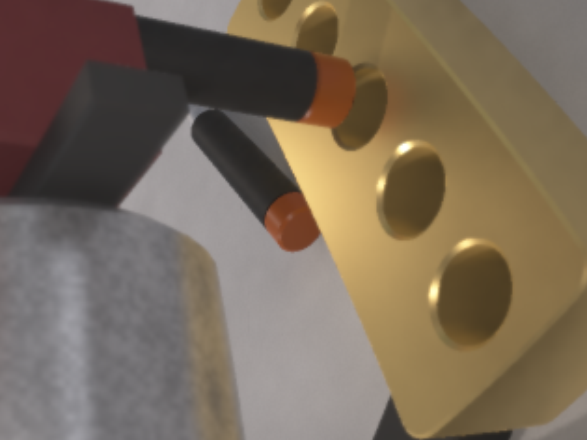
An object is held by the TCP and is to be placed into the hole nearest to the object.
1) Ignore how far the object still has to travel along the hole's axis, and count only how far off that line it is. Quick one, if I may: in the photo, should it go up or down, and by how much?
Down, 1.6 mm
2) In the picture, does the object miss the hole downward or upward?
It misses upward in the picture.
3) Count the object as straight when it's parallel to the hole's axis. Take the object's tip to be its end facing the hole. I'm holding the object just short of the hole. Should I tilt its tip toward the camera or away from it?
Away from the camera.
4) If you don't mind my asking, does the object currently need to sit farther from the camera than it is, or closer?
closer
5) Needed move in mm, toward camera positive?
5.1 mm
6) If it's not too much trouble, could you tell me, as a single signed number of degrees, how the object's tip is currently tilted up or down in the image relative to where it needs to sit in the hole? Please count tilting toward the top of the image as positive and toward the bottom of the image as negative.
+3.9°
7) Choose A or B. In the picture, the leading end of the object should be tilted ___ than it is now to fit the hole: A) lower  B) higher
A
